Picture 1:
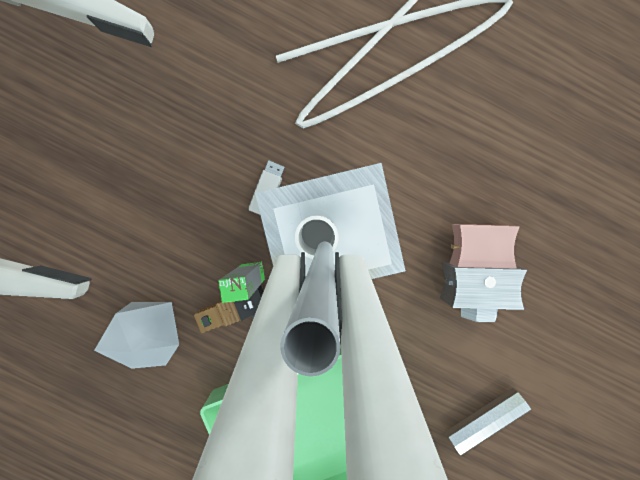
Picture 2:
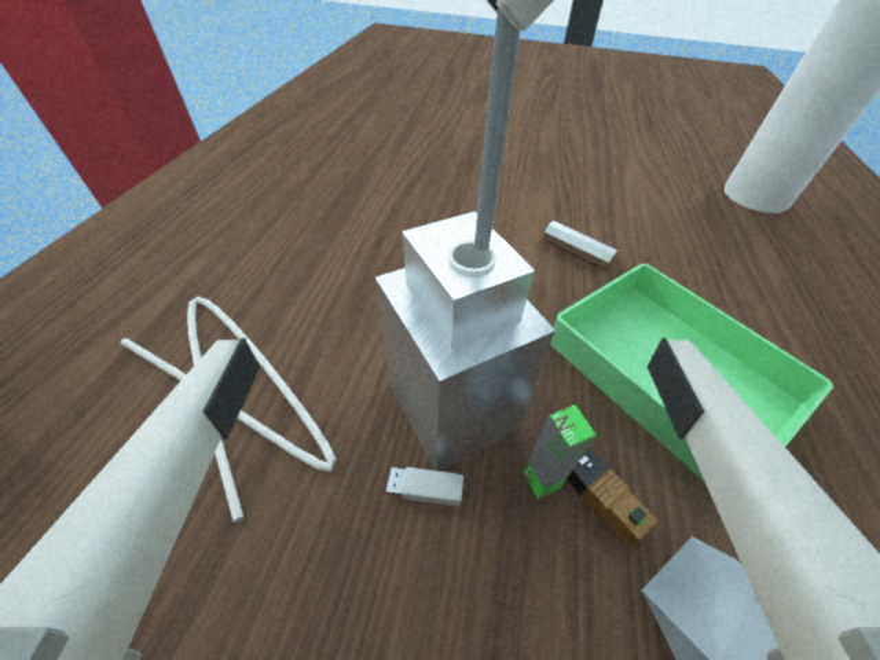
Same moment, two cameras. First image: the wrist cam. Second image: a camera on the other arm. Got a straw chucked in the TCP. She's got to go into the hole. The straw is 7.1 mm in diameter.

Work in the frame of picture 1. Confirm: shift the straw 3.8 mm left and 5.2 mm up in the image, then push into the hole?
Yes. It's already straight, so go ahead.
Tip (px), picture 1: (324, 249)
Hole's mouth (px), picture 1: (316, 237)
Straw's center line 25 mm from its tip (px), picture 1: (324, 254)
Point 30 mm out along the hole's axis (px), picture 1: (315, 243)
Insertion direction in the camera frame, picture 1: [0.00, -0.08, 1.00]
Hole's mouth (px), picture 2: (472, 255)
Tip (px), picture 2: (481, 245)
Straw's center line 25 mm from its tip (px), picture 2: (488, 193)
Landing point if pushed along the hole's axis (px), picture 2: (481, 248)
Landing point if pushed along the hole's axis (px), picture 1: (324, 248)
